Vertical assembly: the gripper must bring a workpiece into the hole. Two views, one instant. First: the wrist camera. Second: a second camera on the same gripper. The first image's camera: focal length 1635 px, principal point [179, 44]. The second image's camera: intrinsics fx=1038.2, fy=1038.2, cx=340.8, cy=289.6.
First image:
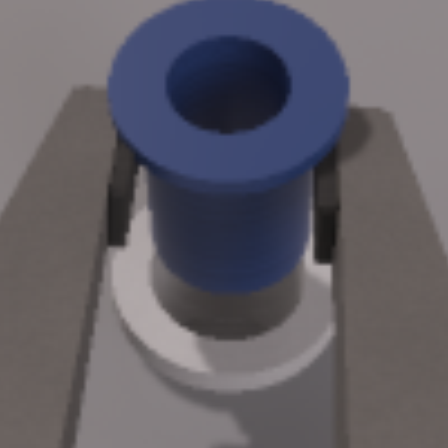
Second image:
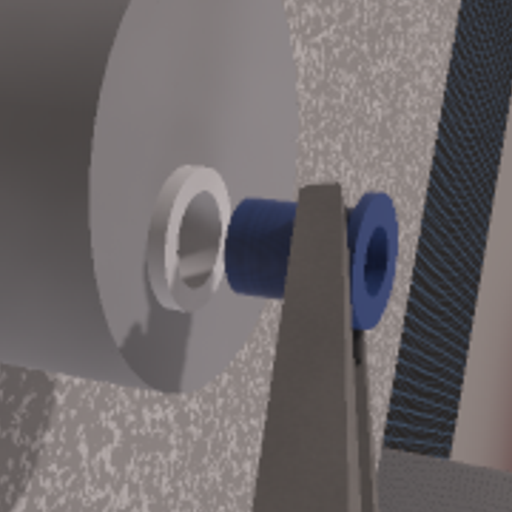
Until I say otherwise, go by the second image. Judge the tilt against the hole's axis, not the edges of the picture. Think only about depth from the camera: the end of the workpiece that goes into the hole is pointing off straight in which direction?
Away from the camera

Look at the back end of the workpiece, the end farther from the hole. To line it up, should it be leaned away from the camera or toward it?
Away
